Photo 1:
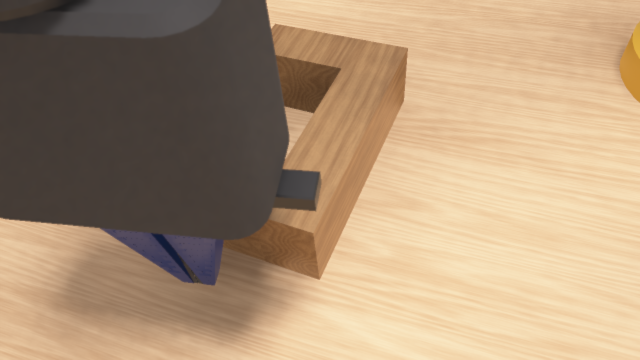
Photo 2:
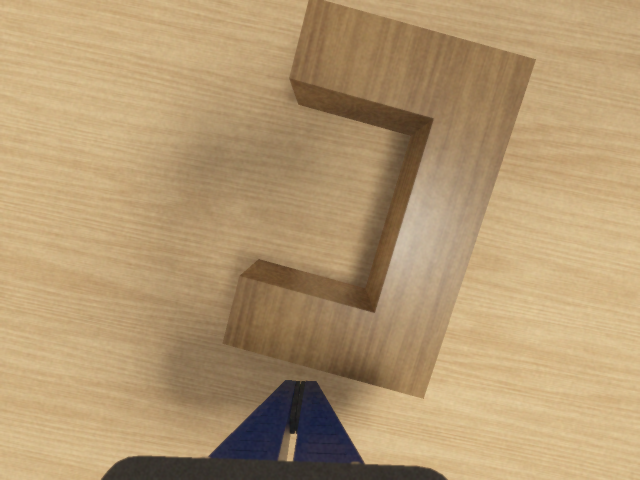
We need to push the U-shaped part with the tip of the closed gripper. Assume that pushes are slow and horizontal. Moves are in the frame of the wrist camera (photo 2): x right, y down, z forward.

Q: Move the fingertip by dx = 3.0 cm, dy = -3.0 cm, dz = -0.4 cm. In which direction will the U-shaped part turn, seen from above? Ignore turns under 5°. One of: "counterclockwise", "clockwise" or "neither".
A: counterclockwise

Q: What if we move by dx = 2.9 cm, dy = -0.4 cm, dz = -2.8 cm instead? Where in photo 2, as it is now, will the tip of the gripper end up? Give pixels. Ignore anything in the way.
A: (388, 410)

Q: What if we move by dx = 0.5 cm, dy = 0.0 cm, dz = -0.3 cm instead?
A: (313, 390)

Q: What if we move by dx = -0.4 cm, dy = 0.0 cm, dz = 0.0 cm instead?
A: (291, 387)

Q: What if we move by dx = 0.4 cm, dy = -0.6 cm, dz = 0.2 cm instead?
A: (312, 371)

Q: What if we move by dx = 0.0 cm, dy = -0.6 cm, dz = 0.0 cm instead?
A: (300, 372)
